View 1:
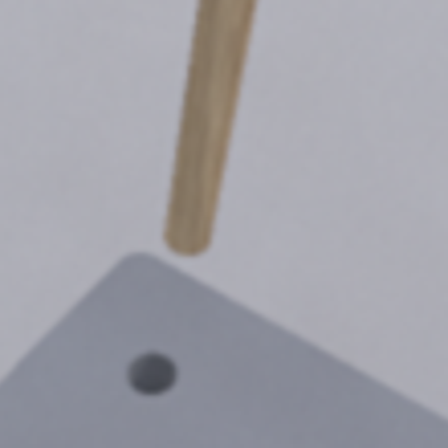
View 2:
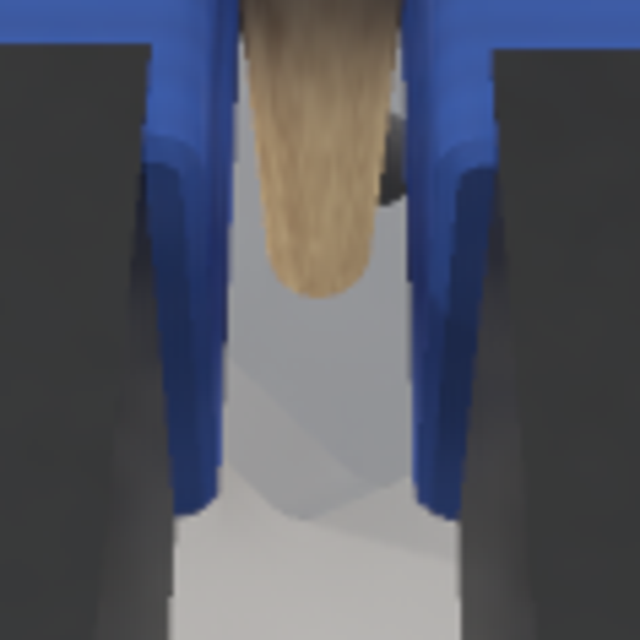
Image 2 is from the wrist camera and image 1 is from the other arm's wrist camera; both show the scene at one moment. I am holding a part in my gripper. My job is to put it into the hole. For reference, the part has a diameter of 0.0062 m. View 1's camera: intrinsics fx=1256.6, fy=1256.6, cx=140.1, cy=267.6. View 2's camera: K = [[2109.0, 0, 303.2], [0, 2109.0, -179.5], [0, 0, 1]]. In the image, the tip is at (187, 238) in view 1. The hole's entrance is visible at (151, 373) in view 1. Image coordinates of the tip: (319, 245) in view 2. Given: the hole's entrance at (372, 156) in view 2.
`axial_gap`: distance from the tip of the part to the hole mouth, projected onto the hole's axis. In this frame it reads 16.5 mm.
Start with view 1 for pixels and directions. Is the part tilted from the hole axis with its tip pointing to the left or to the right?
left

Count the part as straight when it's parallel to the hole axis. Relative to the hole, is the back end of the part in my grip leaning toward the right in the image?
Yes

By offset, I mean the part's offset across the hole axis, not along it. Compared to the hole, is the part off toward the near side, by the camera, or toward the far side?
Toward the far side, 9.4 mm.

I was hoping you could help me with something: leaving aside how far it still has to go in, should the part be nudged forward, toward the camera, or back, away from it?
forward

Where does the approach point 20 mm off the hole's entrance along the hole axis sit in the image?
(144, 280)

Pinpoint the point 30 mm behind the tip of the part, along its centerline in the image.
(217, 60)

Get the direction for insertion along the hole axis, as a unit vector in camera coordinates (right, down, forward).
[0.05, 0.64, 0.77]

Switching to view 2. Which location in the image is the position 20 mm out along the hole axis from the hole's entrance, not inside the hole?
(425, 83)

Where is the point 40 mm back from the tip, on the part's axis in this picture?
(320, 63)

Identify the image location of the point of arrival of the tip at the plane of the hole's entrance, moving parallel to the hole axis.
(285, 289)

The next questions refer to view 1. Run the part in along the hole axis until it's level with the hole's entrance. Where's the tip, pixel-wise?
(189, 315)
